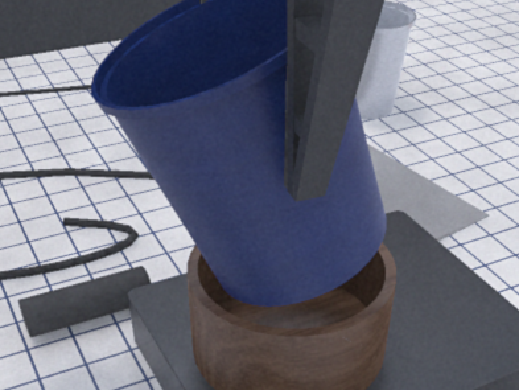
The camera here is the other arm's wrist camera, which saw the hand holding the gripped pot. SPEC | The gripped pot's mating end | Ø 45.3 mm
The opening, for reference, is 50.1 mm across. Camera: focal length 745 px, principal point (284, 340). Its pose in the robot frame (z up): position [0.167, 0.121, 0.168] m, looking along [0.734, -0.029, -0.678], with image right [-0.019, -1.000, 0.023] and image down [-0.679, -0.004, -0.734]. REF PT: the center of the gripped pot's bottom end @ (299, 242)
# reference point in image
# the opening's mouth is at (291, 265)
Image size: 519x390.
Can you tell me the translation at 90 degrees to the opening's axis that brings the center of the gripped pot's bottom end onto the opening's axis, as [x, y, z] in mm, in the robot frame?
[3.3, 1.6, 0.0]
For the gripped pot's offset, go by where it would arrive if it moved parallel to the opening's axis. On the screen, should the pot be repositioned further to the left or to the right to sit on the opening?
It should be repositioned further to the left.
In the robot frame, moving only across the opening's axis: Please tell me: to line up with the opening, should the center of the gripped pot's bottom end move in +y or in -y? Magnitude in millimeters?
+y, 2 mm
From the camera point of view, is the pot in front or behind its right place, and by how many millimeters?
In front, 3 mm
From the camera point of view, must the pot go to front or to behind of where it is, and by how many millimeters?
To behind, 3 mm
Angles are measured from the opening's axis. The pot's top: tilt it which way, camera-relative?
Away from the camera.
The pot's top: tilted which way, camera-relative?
Toward the camera.
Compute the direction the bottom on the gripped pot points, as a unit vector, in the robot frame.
[0.03, -0.36, -0.93]
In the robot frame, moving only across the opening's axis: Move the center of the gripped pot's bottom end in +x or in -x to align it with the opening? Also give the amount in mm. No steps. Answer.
+x, 3 mm
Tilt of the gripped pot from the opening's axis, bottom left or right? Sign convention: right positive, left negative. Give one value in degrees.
21
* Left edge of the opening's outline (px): (198, 262)
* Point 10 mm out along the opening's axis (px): (292, 234)
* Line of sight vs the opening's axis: 53 deg
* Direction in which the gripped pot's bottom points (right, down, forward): [0.34, 0.66, 0.67]
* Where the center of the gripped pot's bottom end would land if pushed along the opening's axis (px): (298, 273)
